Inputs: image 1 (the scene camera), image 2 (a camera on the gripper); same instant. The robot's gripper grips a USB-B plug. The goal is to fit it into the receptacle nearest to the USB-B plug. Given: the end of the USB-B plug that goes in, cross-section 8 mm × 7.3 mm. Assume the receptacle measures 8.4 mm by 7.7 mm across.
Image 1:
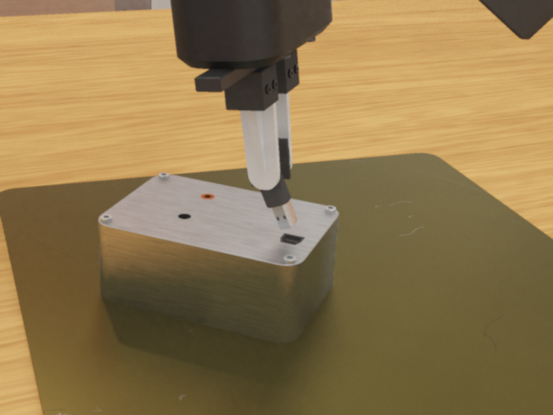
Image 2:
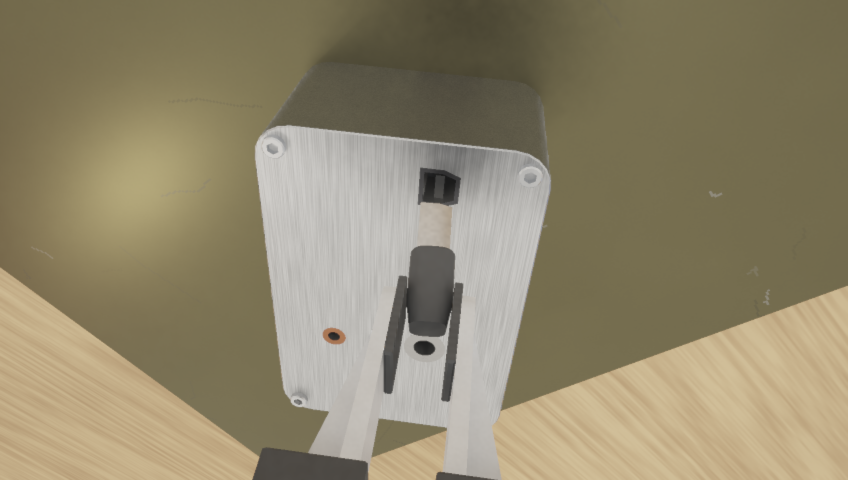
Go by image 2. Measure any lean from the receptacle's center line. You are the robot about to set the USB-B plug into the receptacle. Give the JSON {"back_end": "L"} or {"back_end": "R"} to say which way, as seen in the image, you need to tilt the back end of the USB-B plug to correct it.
{"back_end": "L"}
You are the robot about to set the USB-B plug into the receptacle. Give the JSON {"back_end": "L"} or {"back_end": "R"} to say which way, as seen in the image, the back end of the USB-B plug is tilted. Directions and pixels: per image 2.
{"back_end": "R"}
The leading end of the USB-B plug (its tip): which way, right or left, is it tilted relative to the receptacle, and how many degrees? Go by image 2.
Left, 5°
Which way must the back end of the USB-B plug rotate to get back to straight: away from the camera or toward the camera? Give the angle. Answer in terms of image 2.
Toward the camera, 24°
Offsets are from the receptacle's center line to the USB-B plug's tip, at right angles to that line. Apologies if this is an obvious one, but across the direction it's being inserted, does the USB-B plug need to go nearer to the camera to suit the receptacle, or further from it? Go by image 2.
nearer
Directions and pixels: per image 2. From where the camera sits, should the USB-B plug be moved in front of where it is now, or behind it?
in front
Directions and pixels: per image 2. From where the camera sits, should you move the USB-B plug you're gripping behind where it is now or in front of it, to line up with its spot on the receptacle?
In front
